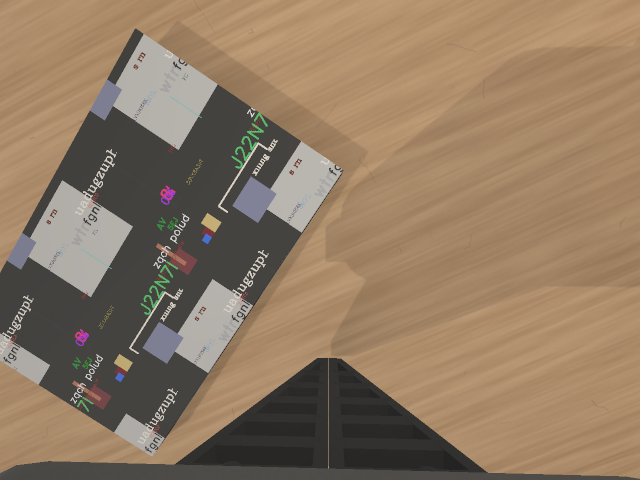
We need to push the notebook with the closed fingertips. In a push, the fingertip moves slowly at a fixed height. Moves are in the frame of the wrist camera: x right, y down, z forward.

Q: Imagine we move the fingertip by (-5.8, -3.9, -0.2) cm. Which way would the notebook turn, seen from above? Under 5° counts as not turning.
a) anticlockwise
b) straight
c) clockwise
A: b
